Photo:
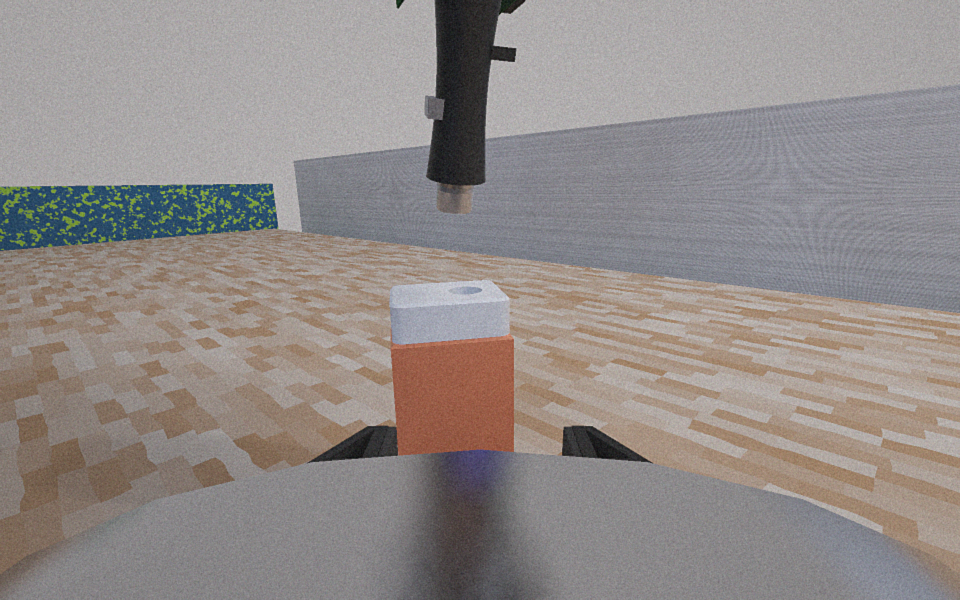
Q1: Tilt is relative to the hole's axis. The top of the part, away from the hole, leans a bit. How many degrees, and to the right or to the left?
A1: 6° to the right
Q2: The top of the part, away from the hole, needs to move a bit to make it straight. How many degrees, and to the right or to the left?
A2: 6° to the left
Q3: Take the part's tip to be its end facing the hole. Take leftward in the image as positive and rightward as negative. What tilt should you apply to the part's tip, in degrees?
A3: -6°
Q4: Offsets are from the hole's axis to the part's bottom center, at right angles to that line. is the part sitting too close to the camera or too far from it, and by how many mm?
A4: too close to the camera, 4 mm
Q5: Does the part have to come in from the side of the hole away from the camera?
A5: No
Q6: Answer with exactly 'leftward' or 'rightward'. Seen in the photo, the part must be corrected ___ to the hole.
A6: rightward
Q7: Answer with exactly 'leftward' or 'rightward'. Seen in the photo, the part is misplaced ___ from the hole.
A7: leftward
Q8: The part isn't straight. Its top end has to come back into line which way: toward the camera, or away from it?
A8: away
